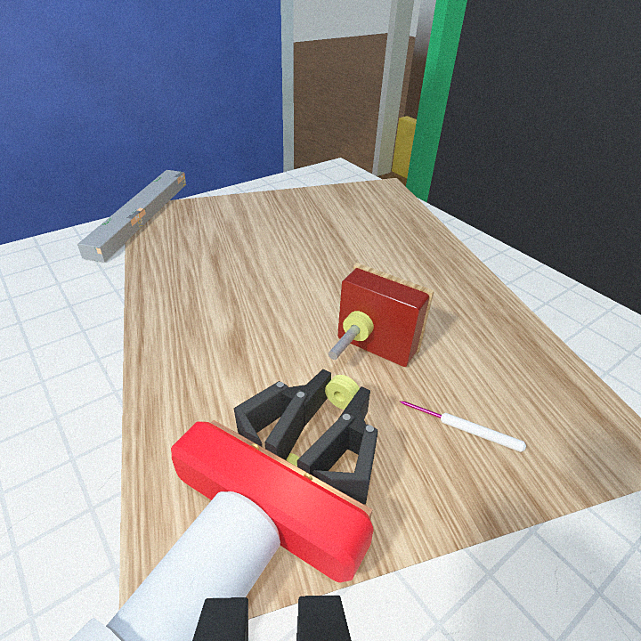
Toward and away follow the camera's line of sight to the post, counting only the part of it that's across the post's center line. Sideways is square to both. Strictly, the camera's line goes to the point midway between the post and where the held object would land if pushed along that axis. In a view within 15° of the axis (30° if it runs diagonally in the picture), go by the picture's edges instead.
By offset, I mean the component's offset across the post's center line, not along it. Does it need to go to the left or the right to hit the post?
left
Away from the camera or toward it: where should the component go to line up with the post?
Away from it
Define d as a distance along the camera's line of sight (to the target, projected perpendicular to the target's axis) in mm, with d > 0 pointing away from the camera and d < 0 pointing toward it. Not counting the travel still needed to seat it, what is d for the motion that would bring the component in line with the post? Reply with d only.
11.4
